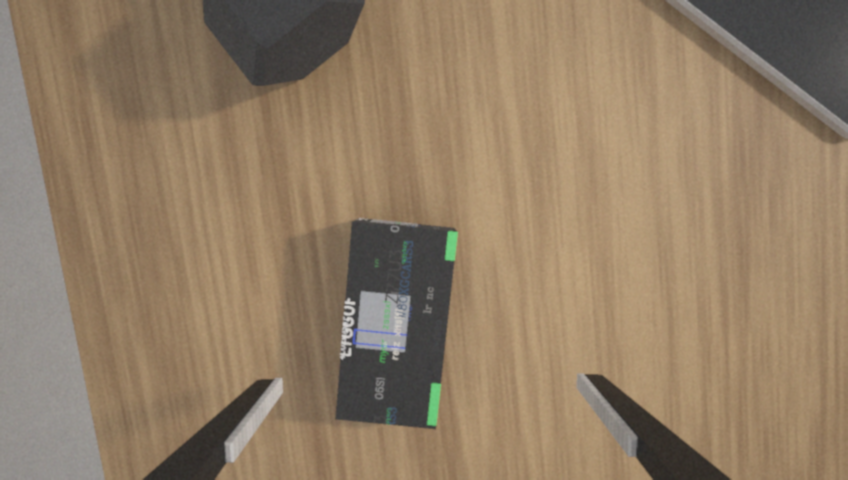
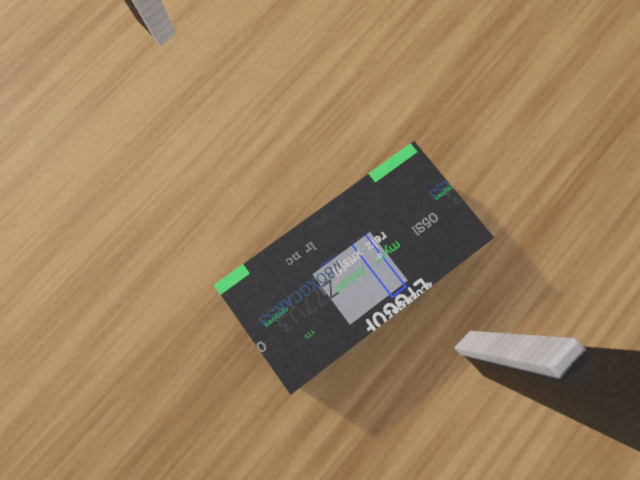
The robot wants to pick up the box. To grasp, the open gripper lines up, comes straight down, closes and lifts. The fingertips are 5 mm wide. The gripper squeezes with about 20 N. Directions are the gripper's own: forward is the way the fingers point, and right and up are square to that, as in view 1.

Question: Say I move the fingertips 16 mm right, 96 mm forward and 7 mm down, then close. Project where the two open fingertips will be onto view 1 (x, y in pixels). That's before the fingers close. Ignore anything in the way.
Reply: (371, 317) and (545, 315)

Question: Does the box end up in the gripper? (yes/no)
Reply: no

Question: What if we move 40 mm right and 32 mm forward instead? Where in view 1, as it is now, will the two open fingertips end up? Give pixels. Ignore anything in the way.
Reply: (414, 347) and (655, 343)

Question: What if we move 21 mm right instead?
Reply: (350, 383) and (644, 379)
